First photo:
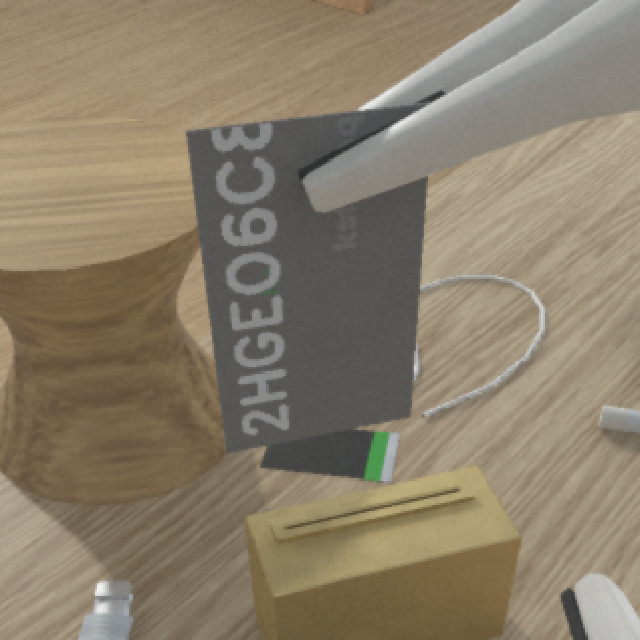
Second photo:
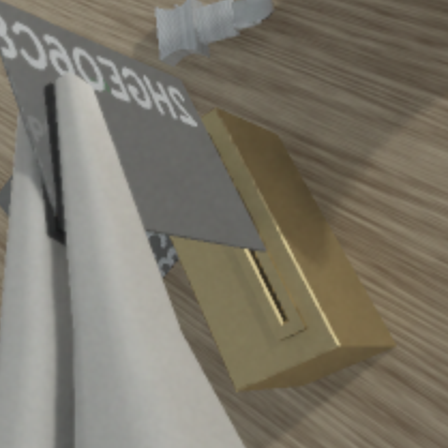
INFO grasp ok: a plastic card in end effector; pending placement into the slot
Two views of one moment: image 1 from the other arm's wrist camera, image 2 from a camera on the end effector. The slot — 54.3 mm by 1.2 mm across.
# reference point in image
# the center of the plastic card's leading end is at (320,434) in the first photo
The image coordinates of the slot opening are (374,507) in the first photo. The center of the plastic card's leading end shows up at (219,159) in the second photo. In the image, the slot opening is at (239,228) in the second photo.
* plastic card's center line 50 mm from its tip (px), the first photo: (316,272)
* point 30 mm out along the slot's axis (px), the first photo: (376,426)
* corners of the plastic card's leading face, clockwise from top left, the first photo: (231,451), (405,416), (406,418), (232,453)
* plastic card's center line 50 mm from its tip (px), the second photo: (116,126)
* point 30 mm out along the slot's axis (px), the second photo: (187,217)
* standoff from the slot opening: 20.9 mm
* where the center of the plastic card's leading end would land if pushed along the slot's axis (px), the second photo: (253,171)
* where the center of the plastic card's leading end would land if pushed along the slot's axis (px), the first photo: (322,489)
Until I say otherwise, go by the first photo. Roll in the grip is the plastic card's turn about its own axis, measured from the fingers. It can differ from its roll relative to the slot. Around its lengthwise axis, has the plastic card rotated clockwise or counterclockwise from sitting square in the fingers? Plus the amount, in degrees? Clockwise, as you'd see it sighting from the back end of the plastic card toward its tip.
0 deg
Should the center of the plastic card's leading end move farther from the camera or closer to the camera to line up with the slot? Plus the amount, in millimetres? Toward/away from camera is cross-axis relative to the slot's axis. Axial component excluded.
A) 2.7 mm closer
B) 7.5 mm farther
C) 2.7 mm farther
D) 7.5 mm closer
D
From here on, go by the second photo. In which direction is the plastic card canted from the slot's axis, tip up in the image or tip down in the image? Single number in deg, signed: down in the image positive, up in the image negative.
0
